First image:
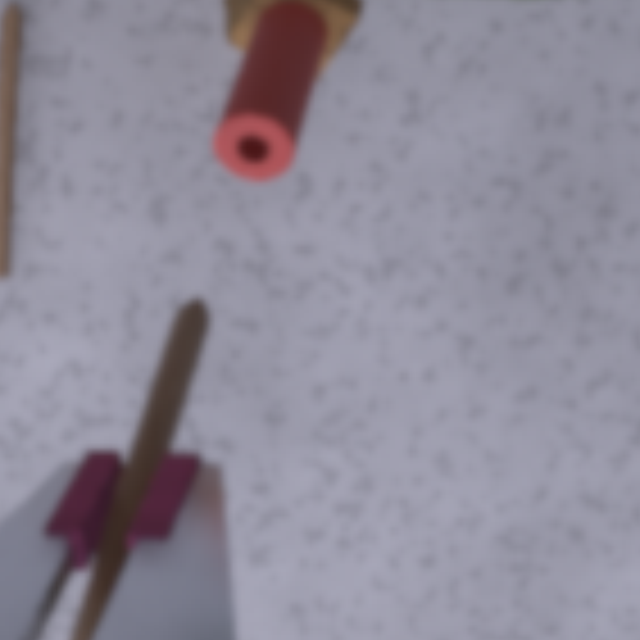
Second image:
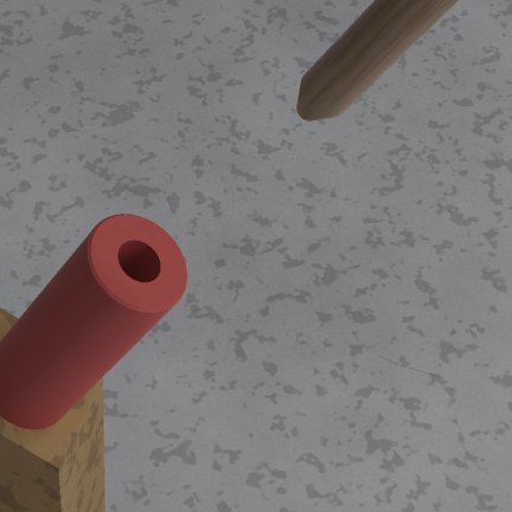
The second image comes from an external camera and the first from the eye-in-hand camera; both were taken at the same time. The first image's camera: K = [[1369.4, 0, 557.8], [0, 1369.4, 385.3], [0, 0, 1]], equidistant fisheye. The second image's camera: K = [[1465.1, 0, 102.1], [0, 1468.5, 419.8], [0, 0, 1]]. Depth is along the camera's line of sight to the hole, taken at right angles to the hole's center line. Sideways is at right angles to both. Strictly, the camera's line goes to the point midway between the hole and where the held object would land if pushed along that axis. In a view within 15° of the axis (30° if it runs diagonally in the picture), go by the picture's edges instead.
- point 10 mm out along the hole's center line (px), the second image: x=172, y=224
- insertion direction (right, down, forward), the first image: [0.02, -0.72, 0.69]
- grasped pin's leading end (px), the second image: x=306, y=111
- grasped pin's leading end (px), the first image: x=198, y=302
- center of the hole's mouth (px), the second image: x=139, y=261
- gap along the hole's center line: 39.6 mm
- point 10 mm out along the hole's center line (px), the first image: x=242, y=182
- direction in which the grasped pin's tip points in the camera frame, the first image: [0.05, -0.72, 0.69]
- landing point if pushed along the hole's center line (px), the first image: x=244, y=156
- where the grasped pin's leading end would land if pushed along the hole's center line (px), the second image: x=153, y=274
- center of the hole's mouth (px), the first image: x=253, y=149
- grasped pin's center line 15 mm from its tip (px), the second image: x=381, y=35
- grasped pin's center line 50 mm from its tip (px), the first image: x=120, y=548

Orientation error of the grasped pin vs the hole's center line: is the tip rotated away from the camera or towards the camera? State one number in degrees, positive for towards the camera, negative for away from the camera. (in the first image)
+1

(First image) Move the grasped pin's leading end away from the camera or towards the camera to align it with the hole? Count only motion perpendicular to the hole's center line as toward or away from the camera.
towards
